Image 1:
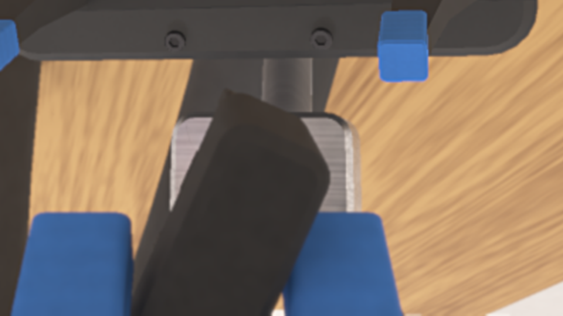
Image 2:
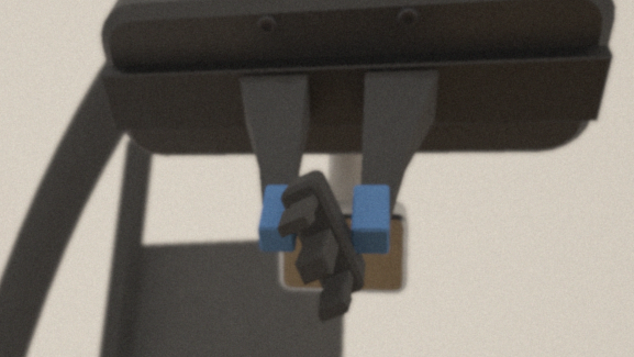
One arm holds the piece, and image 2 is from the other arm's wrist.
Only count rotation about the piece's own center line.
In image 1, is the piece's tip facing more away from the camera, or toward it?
Away

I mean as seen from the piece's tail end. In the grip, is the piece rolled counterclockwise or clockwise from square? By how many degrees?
Clockwise, 24.2°

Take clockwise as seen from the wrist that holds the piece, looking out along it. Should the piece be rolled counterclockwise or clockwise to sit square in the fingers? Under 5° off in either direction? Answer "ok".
Counterclockwise
